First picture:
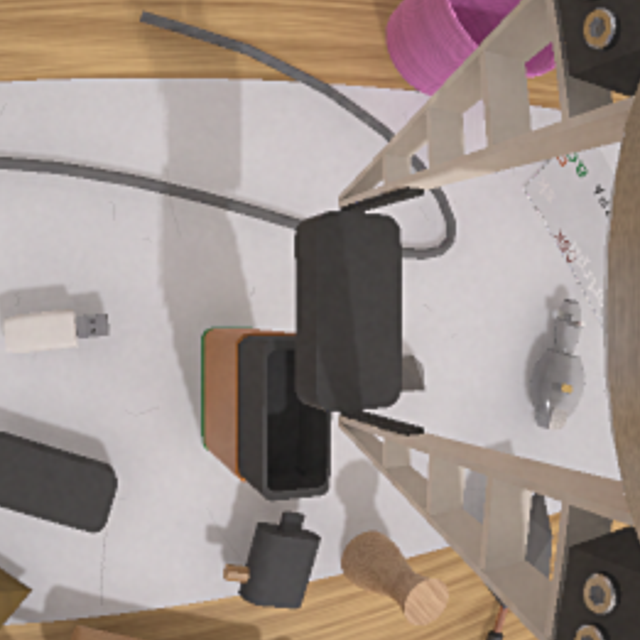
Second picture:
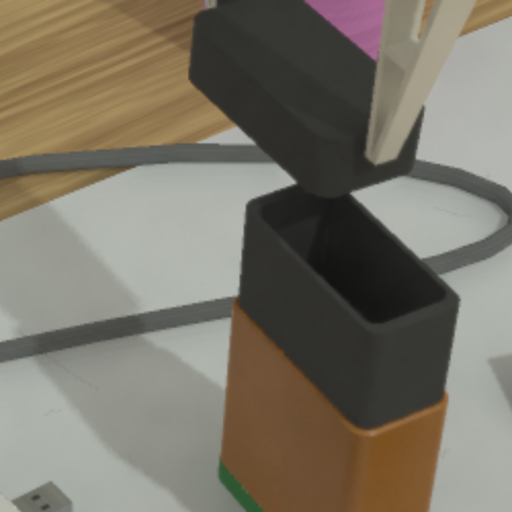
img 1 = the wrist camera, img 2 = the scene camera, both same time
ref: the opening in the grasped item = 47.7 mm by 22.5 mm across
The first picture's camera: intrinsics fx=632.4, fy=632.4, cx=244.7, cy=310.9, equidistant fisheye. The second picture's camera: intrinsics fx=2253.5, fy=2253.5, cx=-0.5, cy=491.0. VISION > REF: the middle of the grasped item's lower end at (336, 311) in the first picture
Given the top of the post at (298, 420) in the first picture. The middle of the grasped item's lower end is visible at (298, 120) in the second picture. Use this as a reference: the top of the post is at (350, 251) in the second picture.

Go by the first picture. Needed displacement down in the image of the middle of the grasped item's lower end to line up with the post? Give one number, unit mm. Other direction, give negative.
32

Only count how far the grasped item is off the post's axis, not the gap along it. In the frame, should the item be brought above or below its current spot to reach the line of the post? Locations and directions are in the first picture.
Below

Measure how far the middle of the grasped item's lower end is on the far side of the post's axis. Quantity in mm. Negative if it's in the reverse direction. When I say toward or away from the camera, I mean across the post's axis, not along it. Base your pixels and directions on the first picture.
1

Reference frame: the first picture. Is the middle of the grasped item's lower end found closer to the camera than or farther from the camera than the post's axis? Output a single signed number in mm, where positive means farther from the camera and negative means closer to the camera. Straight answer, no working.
1

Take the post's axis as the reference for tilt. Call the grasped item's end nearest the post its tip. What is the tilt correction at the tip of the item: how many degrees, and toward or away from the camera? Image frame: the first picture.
3° away from the camera

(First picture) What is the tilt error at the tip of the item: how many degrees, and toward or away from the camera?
3° toward the camera

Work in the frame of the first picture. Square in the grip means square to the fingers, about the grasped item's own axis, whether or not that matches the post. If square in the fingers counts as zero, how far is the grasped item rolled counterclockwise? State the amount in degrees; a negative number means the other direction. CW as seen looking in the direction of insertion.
0

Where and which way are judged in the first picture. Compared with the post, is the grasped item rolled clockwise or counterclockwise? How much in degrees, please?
0°

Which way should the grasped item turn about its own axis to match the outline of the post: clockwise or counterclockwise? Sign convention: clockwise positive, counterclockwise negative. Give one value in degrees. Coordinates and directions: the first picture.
0

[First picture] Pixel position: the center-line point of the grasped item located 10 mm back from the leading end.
(354, 311)

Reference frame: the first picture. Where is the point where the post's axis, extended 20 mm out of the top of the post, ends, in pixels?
(326, 433)

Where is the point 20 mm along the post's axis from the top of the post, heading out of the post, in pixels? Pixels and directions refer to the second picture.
(361, 167)

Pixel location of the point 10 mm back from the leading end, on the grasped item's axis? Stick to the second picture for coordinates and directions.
(304, 77)

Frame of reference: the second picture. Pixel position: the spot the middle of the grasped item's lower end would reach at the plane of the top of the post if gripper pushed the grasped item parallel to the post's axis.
(295, 155)

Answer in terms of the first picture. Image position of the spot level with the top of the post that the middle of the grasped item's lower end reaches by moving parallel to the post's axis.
(324, 311)

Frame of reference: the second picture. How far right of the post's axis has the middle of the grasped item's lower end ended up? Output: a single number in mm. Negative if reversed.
-13

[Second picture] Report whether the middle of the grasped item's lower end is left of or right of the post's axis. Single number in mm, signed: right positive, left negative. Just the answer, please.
-13

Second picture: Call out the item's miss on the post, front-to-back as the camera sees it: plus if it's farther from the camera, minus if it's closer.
+29 mm
